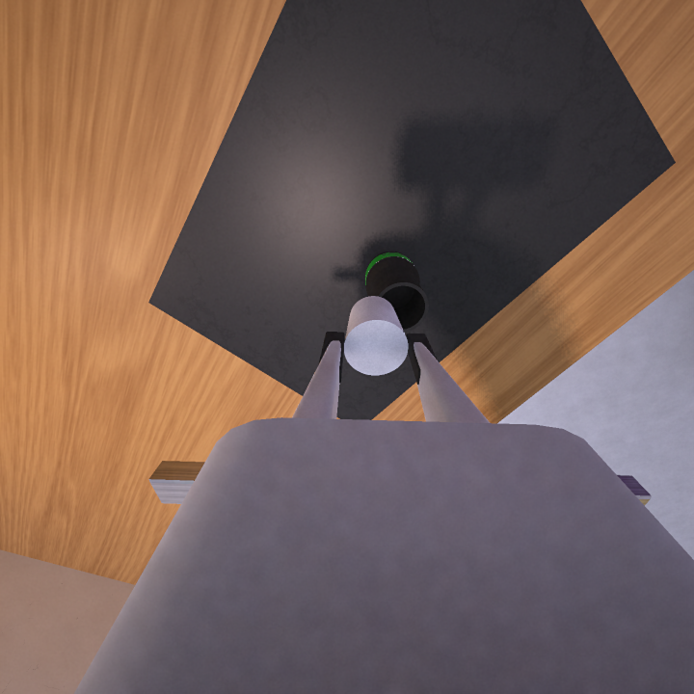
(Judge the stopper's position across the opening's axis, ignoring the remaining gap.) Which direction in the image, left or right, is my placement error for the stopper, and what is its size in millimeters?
Left, 18.1 mm
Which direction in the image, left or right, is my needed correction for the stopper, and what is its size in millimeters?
Right, 18.1 mm
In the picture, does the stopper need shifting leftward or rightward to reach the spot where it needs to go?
It needs shifting rightward.
